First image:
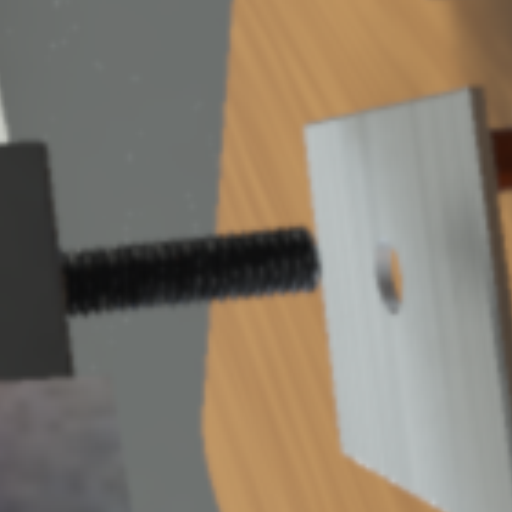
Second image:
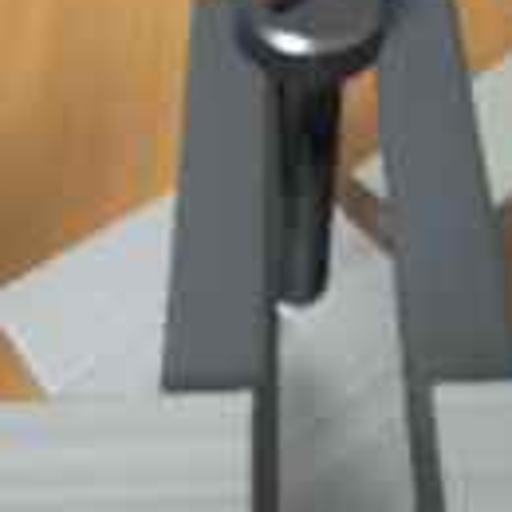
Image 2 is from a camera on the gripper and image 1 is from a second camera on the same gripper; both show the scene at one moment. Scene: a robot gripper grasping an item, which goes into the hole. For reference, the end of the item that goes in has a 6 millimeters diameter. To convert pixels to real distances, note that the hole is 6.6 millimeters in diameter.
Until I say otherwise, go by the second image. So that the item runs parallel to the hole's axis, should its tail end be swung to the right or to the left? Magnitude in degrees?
2° left
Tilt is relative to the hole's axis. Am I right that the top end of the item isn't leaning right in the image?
No
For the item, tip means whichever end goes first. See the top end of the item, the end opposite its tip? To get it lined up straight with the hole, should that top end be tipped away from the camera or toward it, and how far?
Away from the camera, 5 degrees.
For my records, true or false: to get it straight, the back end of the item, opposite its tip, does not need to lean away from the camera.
False
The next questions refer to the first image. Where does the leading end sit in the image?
(308, 258)
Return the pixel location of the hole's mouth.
(388, 275)
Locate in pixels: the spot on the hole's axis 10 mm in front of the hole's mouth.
(274, 285)
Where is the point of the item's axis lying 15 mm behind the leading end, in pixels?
(138, 276)
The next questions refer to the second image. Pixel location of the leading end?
(296, 281)
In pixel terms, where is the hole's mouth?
(268, 333)
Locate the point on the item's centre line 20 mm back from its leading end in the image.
(304, 136)
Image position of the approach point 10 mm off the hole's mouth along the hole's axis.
(265, 261)
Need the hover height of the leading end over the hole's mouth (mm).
7
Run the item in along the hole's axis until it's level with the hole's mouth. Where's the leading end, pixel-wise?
(297, 332)
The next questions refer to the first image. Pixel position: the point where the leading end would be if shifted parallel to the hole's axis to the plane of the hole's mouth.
(391, 251)
